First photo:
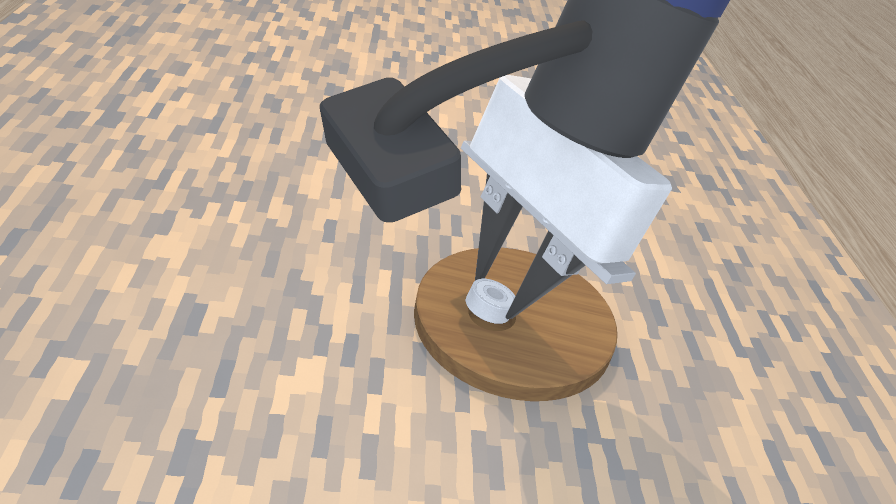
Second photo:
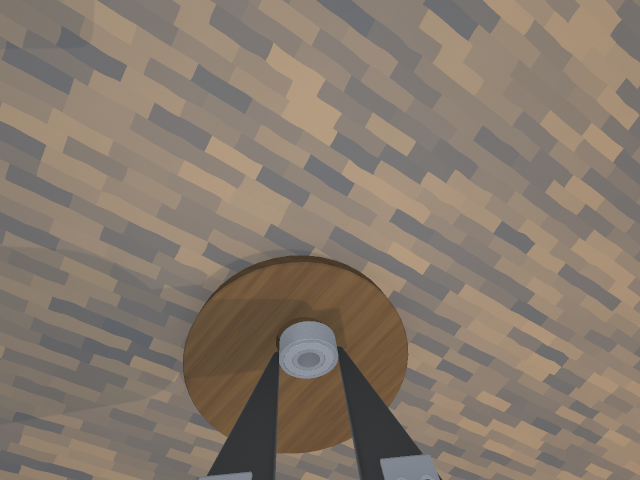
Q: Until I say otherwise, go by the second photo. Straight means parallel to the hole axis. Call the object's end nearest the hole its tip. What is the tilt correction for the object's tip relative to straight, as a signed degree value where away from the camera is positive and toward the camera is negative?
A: +13°

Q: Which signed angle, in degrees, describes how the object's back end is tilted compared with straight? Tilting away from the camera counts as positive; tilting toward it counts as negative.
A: +13°

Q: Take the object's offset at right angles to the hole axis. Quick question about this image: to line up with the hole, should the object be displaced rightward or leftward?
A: It should be displaced leftward.

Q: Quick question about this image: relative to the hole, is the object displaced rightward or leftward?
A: It's displaced rightward.

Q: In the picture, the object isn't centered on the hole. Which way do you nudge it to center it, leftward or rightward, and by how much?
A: Leftward, 2 mm

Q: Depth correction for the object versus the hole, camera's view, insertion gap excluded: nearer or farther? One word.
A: farther

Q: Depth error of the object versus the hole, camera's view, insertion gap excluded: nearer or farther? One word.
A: nearer
